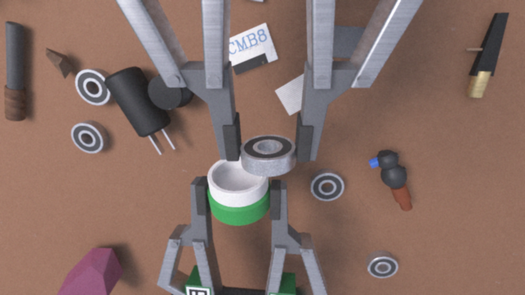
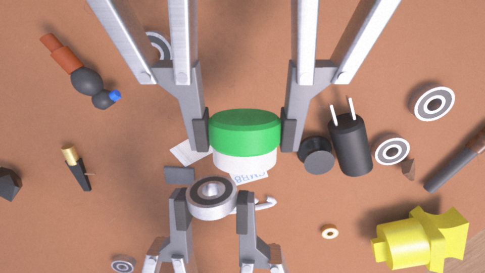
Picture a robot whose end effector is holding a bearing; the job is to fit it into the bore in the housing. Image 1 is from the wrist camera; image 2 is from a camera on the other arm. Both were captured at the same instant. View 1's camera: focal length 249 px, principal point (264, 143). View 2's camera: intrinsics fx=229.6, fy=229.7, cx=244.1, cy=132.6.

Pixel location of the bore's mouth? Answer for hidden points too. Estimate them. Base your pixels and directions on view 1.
(238, 172)
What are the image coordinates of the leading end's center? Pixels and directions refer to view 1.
(268, 161)
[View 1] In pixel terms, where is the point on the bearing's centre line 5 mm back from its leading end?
(268, 152)
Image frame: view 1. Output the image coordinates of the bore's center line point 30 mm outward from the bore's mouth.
(233, 125)
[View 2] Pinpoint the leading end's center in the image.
(211, 189)
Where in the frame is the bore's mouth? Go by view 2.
(244, 159)
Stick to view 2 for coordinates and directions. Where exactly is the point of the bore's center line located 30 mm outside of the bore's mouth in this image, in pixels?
(244, 206)
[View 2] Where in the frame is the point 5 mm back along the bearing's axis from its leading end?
(212, 196)
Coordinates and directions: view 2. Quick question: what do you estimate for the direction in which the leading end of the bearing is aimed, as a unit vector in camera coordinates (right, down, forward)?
[-0.05, -0.90, -0.44]
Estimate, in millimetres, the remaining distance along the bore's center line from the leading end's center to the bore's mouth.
14.3 mm
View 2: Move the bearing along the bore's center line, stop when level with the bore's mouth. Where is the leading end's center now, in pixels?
(210, 165)
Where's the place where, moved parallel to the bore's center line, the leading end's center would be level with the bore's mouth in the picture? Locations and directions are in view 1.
(268, 182)
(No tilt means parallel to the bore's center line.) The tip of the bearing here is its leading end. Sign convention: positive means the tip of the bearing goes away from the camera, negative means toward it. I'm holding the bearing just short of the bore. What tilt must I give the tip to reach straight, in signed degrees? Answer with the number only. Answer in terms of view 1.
7
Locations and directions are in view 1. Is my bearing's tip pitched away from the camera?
No.
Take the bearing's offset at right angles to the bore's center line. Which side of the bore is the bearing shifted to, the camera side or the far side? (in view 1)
The camera side, 9.7 mm.
